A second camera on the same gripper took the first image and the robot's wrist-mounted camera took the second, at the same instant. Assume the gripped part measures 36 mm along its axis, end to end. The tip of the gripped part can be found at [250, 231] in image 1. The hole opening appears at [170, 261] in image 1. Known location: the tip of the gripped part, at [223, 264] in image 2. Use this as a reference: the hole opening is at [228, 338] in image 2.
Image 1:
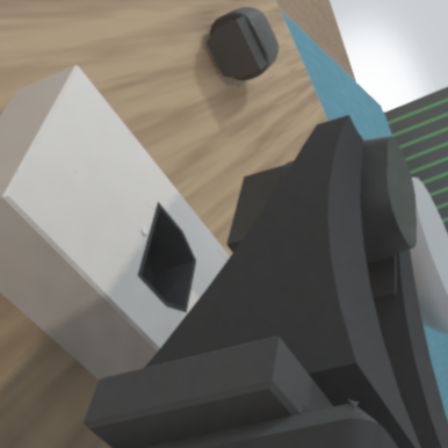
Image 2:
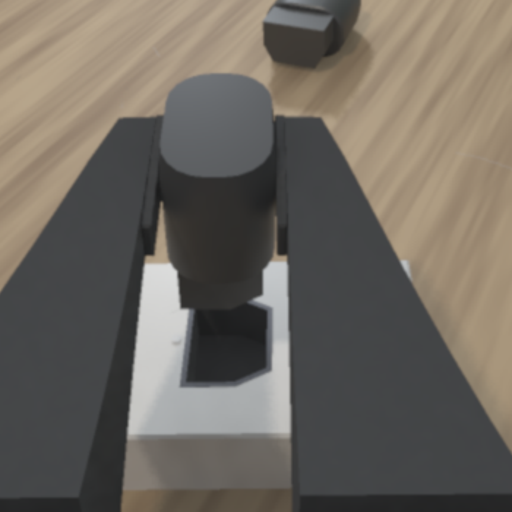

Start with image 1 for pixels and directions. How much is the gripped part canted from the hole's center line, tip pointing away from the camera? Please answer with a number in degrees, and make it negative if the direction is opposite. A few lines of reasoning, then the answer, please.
If it were straight, the gripped part would be seen about 68° from end-on
It's seen about 64° from end-on
Its rear end leans 68 - 64 = 4° toward the camera, so its tip points away from the camera
Final answer: 4
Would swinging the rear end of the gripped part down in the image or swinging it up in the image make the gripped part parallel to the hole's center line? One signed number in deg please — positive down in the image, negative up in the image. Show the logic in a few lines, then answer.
Tip at [250, 231]
30 mm back along its center line: [377, 197]
If it were straight, that would be at [375, 183]
The difference has a component of 13.1 px down in the image
At about 4.68 px/mm, that's 13.1 / 4.68 = 2.8 mm
Its rear end leans asin(2.8 / 30) = 5° that way, so its tip points up in the image
Final answer: -5
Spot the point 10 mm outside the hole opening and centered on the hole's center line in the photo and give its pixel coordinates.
[210, 246]
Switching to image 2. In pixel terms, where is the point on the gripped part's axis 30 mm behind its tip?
[218, 146]
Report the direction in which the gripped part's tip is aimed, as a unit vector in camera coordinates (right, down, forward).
[-0.01, 0.79, 0.62]
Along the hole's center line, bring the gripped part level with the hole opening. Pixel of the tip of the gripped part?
[229, 339]
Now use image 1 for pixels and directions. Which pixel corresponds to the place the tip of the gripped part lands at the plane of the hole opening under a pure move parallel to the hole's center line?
[170, 262]
